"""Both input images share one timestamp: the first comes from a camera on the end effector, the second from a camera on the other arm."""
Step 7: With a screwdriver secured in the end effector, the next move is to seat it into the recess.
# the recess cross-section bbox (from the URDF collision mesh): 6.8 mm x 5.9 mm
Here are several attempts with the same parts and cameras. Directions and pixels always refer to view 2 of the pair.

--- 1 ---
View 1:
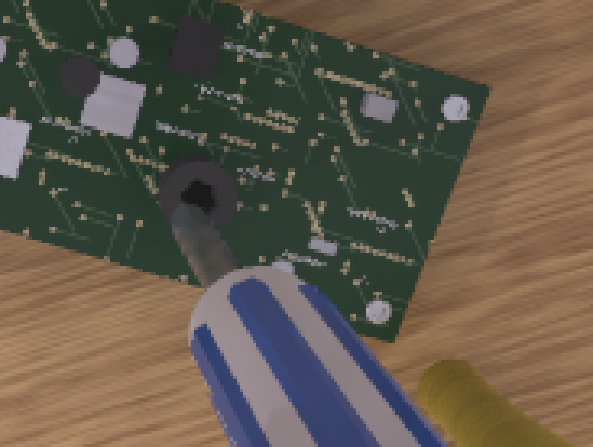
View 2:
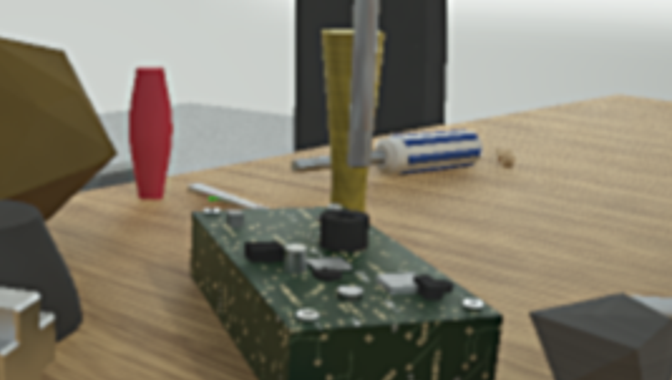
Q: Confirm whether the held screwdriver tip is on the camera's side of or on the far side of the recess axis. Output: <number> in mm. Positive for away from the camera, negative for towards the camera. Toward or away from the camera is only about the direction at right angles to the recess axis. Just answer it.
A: -2.2
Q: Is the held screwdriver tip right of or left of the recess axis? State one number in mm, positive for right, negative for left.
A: 3.2
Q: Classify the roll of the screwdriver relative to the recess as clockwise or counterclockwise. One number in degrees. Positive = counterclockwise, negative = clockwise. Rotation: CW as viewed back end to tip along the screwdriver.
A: 1
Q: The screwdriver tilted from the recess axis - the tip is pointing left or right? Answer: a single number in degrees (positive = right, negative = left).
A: -1

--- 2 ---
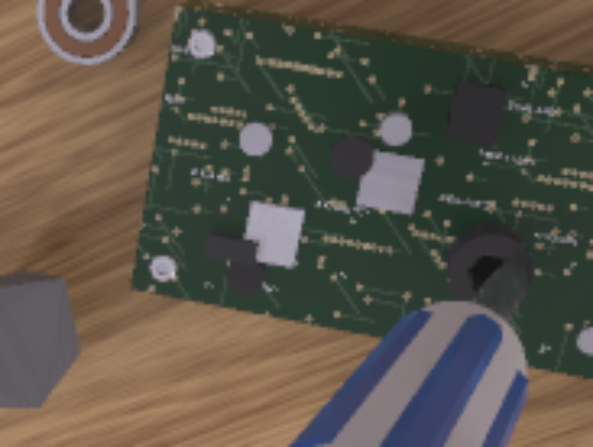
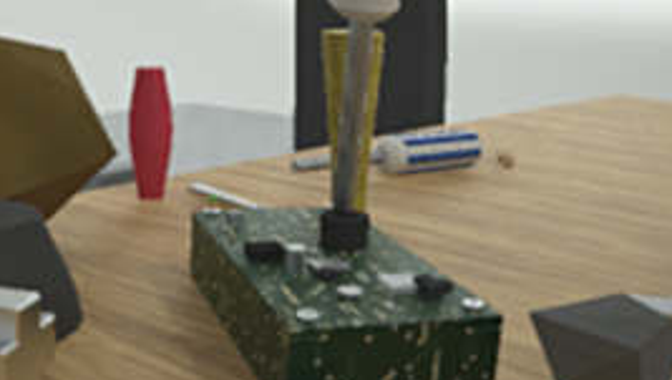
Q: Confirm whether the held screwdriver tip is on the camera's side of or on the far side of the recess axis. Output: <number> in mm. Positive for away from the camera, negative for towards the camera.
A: 3.2
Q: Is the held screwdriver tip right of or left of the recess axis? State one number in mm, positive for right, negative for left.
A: -1.0
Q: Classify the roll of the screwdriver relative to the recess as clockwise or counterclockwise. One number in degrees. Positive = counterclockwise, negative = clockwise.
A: 2
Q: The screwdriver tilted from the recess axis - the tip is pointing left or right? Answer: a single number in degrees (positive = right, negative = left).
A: -4

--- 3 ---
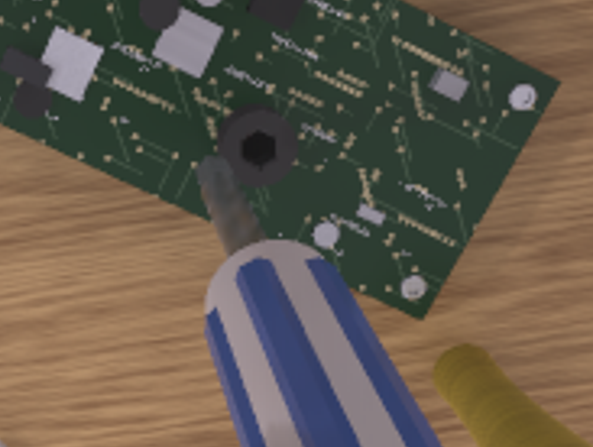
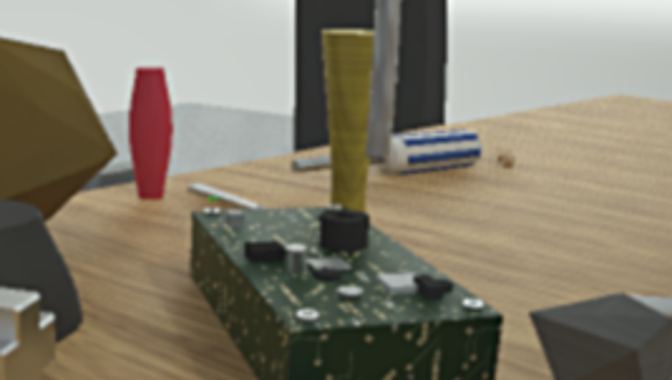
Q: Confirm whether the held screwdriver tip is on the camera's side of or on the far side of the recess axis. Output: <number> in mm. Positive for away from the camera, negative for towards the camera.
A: -6.5
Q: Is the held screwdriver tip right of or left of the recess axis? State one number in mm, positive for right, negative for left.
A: 8.1
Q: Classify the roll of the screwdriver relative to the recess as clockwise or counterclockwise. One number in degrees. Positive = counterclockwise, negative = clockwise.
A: 17
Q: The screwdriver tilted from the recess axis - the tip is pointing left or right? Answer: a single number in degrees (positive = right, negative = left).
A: -3

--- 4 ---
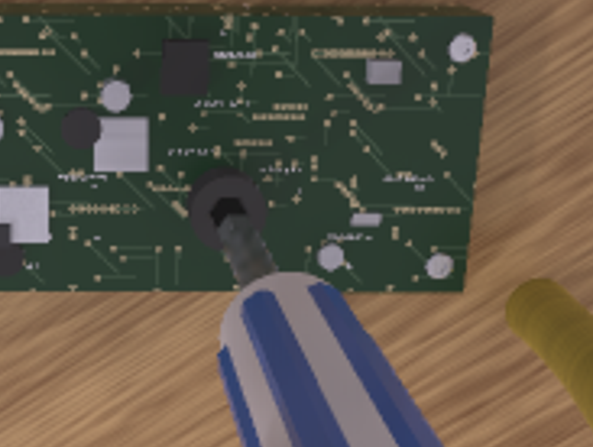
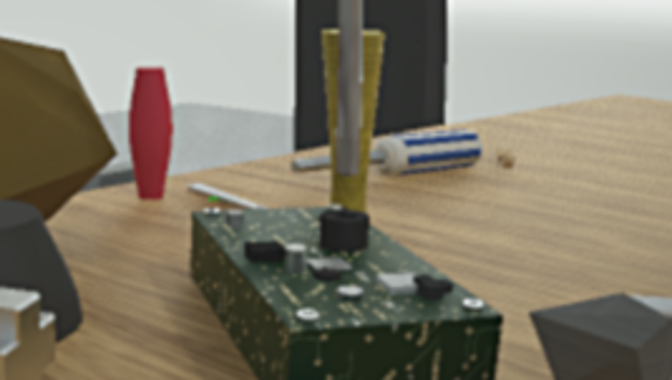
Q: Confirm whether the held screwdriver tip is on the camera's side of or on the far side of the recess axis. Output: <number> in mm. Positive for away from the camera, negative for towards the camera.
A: 0.0
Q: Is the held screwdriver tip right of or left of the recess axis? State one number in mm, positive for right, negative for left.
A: 0.0
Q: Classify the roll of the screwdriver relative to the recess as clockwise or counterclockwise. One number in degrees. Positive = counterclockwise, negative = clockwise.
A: 0
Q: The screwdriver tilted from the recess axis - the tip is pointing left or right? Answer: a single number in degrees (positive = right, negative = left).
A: 0
